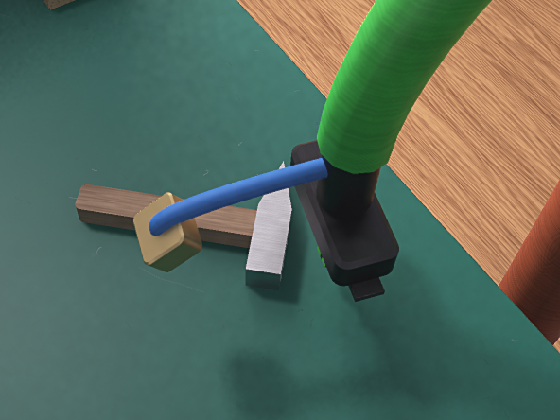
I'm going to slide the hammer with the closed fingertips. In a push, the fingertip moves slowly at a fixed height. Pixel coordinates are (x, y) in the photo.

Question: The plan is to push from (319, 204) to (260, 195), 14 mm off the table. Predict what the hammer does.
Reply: It slides, and turns counterclockwise by about 35° (seen from above).
